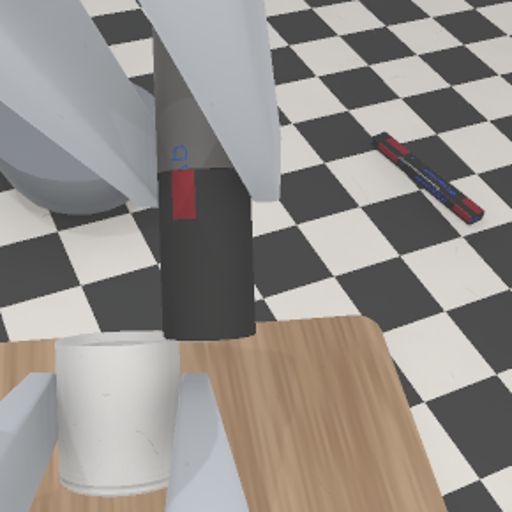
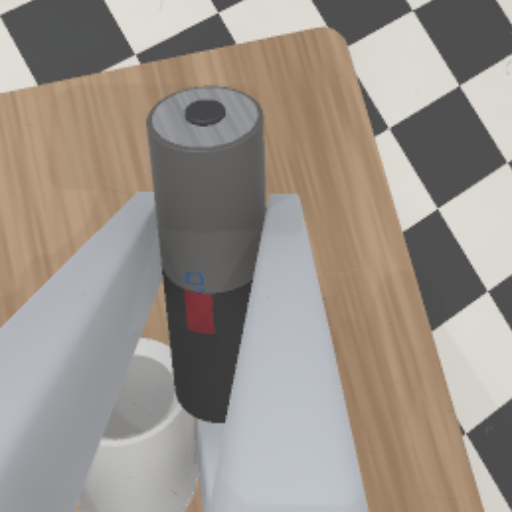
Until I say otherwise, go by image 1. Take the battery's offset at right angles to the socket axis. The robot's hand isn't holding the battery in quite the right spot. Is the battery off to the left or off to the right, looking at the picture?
It's off to the right.

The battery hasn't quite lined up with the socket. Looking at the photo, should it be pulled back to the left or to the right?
It should be pulled back to the left.

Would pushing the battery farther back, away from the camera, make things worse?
No

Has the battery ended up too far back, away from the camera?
No
